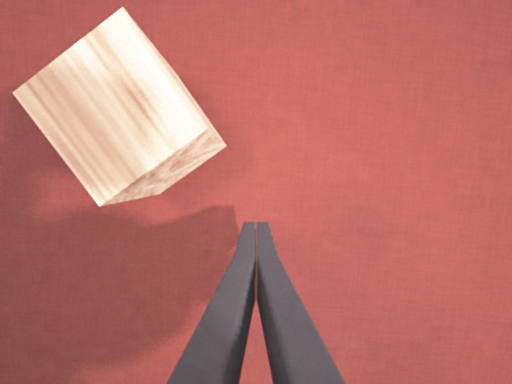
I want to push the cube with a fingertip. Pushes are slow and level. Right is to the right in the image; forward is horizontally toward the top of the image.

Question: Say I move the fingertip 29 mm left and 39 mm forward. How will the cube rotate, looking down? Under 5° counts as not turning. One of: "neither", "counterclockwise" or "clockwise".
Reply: counterclockwise

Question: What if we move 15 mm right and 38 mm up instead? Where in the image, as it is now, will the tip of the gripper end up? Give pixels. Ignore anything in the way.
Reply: [322, 294]

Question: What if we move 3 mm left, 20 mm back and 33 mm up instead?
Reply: [242, 360]
